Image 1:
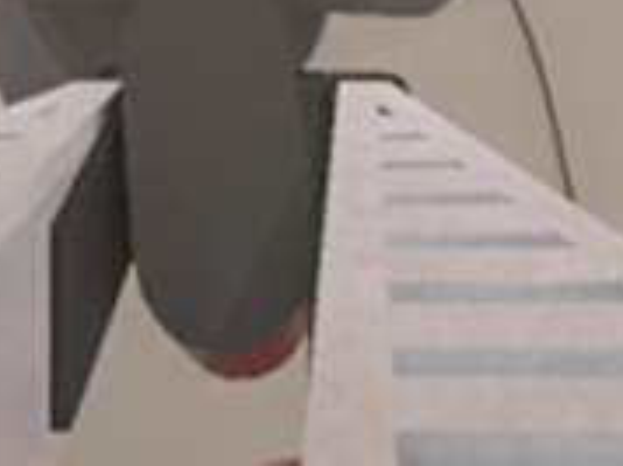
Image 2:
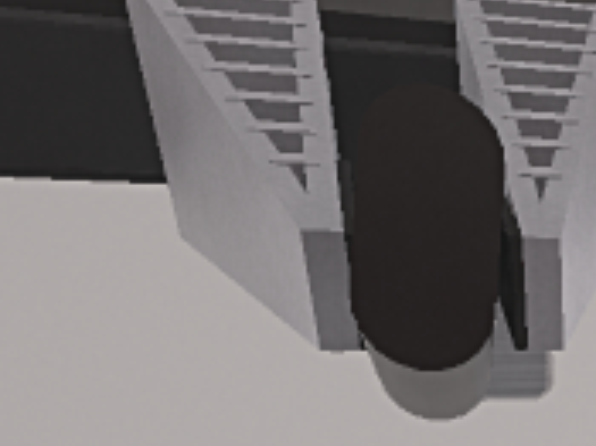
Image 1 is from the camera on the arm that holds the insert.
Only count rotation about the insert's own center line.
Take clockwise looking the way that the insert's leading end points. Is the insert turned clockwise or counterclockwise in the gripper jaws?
counterclockwise
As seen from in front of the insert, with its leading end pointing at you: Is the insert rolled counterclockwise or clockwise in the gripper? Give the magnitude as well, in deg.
clockwise, 11 degrees
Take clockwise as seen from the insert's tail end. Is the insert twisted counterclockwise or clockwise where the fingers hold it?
counterclockwise
